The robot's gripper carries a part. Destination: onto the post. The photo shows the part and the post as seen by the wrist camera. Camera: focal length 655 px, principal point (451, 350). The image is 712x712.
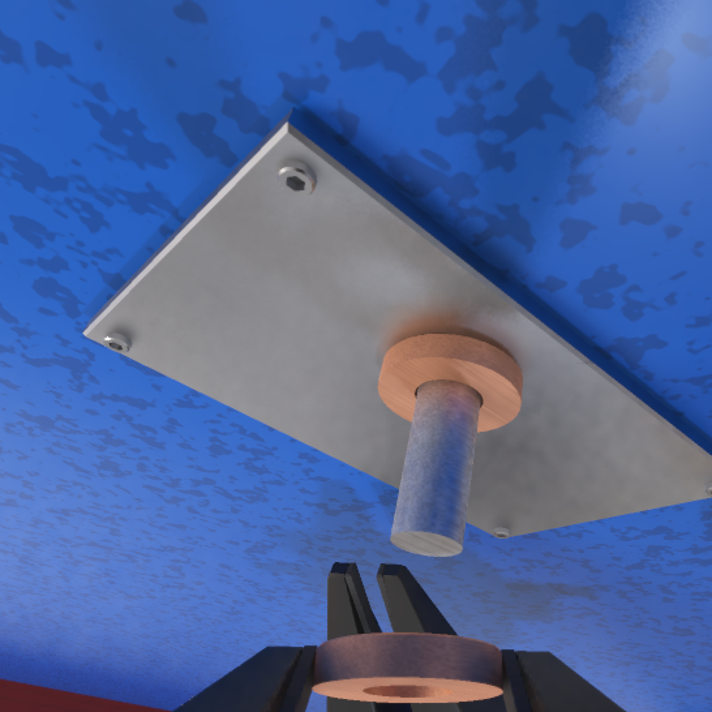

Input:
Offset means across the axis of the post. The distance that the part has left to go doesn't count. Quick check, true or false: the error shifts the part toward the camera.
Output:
True
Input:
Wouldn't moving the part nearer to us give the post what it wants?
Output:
No
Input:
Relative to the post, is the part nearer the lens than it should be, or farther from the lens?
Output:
Nearer
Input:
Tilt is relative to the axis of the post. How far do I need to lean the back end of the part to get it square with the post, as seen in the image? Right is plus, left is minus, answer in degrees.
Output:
-7°
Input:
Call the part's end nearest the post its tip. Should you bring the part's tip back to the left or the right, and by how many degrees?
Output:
The right, 7°
